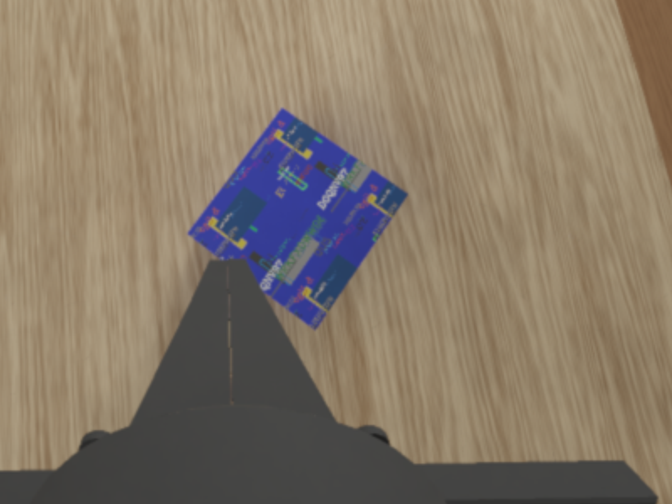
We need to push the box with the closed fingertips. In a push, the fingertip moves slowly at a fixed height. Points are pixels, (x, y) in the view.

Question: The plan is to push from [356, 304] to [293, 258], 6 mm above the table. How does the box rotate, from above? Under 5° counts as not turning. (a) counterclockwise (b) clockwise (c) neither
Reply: b
